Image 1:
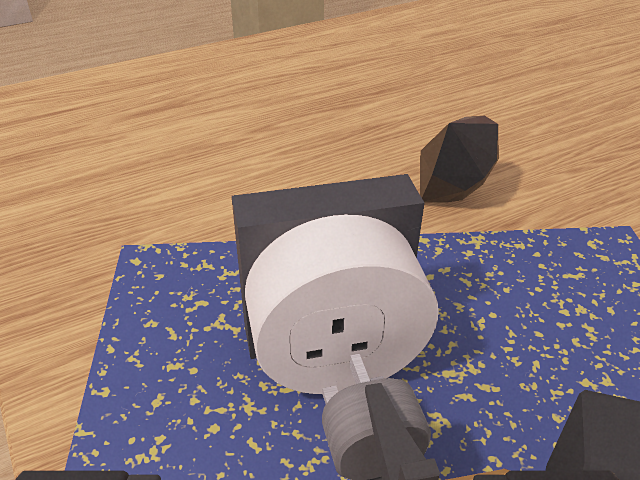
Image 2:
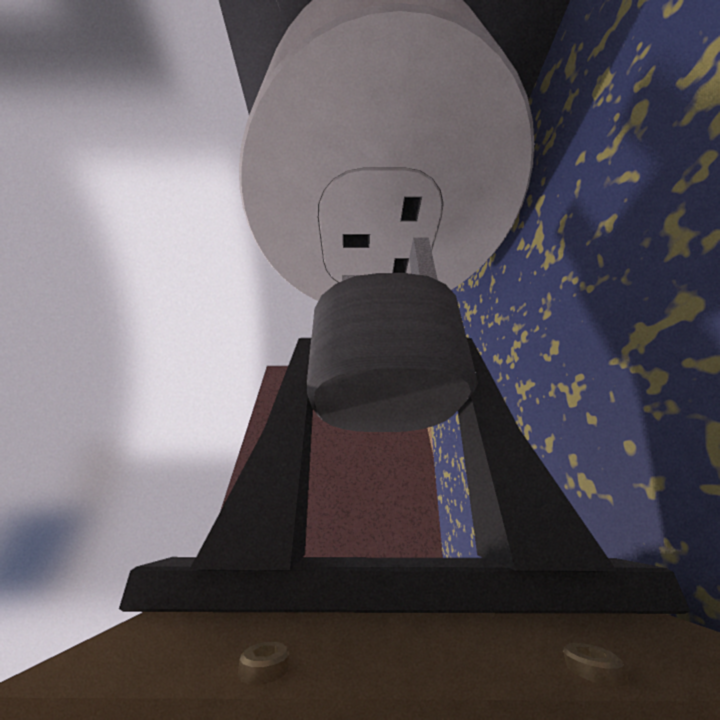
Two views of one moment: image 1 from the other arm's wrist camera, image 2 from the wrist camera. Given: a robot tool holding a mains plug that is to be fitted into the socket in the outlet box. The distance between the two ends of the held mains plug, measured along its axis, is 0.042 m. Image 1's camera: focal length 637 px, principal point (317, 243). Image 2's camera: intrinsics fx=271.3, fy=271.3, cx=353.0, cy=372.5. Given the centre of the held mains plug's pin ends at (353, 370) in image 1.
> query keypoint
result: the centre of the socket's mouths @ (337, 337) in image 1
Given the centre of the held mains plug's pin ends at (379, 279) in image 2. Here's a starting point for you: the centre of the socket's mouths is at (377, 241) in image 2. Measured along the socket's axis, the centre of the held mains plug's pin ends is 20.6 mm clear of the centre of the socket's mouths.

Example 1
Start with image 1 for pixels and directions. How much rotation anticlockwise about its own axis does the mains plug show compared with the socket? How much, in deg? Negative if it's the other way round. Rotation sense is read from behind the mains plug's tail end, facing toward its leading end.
0

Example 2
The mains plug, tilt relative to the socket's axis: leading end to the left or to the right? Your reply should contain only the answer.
left

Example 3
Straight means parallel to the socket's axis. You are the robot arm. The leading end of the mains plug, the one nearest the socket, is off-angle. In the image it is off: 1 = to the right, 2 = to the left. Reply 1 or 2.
2

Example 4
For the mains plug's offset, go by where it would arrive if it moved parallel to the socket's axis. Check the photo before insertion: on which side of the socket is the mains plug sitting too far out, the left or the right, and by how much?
The right, 2 mm

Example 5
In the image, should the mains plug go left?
Yes
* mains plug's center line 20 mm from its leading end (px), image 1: (367, 408)
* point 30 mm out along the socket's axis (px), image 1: (354, 389)
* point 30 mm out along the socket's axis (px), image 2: (381, 307)
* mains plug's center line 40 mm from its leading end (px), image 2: (387, 399)
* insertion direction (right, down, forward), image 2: [0.00, -0.89, 0.47]
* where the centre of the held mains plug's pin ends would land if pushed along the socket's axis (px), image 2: (377, 235)
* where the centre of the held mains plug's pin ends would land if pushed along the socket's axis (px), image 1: (342, 335)
